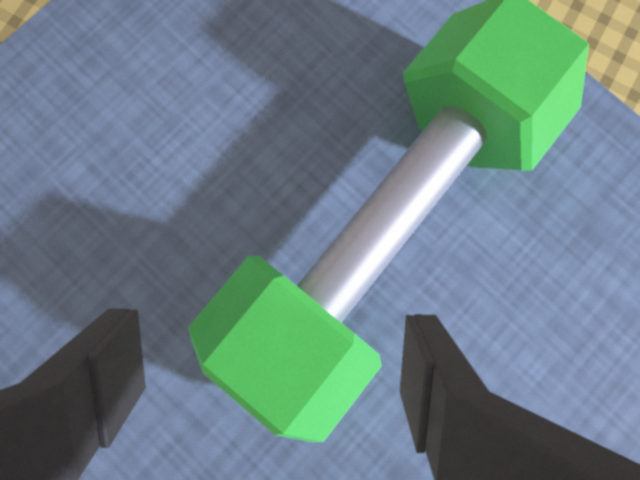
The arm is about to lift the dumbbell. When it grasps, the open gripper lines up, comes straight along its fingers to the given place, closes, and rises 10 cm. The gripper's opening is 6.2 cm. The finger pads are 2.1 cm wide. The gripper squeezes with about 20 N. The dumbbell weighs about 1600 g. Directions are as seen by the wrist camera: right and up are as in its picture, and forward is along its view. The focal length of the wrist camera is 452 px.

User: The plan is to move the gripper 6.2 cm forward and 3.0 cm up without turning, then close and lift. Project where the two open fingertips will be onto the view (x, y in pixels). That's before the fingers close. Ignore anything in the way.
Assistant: (207, 228) and (372, 232)

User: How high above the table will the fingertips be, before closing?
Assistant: 5.1 cm

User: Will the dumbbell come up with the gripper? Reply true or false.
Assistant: false
